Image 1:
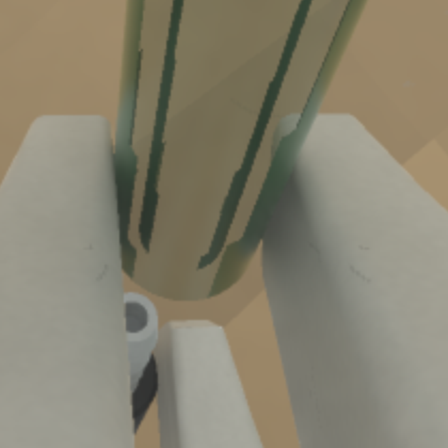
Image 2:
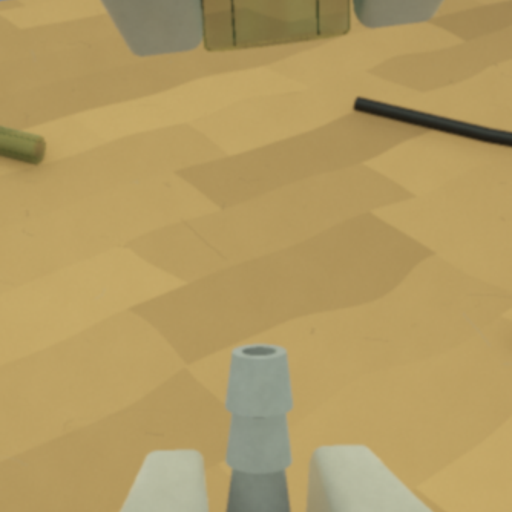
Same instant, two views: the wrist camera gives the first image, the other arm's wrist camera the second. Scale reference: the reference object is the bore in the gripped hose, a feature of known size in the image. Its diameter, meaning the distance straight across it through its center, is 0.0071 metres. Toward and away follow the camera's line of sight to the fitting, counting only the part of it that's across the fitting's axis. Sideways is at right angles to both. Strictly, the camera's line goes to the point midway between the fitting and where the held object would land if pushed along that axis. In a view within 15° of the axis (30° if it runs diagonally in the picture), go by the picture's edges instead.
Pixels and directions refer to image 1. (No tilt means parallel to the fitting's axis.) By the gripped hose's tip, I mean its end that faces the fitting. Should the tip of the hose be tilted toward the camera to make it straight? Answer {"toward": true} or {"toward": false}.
{"toward": true}
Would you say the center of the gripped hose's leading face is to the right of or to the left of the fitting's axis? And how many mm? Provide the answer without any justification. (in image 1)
Right, 1 mm
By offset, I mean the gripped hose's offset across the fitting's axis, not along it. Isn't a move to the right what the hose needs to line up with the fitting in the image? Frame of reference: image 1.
No
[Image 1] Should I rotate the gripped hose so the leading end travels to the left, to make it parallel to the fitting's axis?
Yes
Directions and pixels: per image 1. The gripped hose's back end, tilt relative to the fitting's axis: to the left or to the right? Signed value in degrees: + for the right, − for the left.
-3
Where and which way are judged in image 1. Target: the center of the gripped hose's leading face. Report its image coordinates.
[182, 230]
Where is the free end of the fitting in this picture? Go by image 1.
[132, 316]
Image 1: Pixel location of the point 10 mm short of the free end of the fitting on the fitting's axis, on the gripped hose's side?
[143, 286]
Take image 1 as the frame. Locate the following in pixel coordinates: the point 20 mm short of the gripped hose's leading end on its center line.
[207, 130]
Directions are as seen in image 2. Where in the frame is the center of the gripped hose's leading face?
[276, 43]
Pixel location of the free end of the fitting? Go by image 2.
[259, 351]
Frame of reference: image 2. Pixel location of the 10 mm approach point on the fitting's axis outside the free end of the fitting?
[259, 246]
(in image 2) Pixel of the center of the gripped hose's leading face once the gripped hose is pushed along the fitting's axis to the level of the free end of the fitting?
[272, 352]
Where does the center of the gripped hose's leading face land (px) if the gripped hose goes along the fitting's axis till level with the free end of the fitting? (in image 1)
[144, 324]
